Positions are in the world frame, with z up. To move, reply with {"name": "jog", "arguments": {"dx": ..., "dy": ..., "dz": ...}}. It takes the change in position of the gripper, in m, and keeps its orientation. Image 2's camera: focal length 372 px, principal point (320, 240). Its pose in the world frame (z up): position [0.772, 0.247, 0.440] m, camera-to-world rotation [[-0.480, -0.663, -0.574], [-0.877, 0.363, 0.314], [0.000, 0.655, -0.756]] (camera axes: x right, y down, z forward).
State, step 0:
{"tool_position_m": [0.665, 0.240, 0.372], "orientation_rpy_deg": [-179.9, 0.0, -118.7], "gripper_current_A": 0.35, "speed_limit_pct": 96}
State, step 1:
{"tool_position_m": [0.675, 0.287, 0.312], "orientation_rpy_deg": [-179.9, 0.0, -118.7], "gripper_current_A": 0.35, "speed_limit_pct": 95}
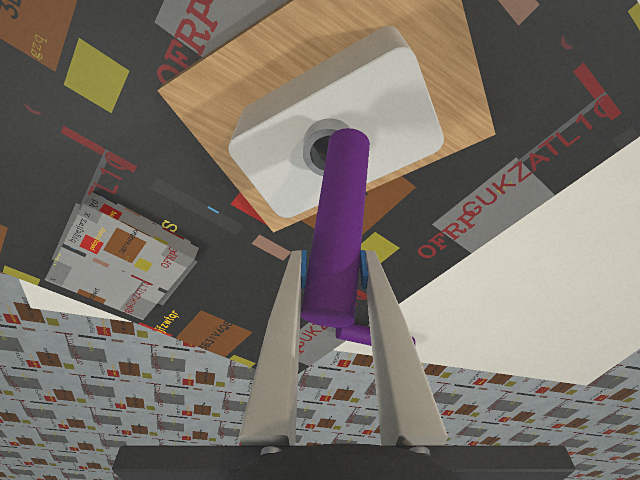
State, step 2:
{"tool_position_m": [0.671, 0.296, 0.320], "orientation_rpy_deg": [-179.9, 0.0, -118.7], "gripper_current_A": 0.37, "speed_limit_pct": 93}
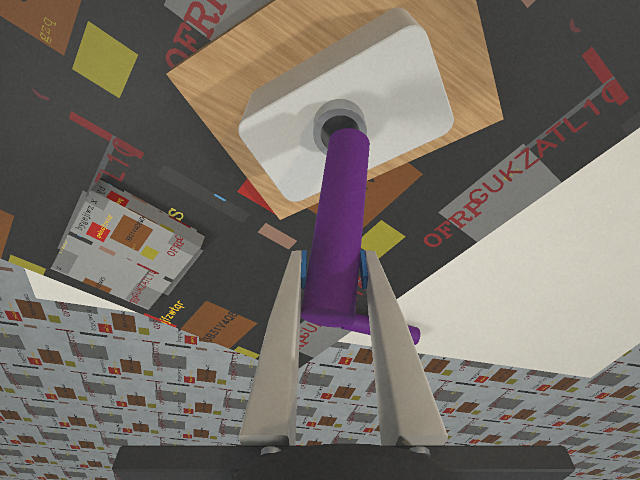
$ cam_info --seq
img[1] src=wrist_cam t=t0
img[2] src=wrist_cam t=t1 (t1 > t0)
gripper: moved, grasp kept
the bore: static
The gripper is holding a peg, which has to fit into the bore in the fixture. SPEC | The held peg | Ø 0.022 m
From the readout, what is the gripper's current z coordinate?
0.320
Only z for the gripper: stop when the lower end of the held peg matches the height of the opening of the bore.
{"name": "jog", "arguments": {"dx": 0.000, "dy": 0.000, "dz": -0.019}}
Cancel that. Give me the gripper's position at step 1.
[0.675, 0.287, 0.312]
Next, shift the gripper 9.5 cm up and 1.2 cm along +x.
{"name": "jog", "arguments": {"dx": 0.012, "dy": 0.000, "dz": 0.095}}
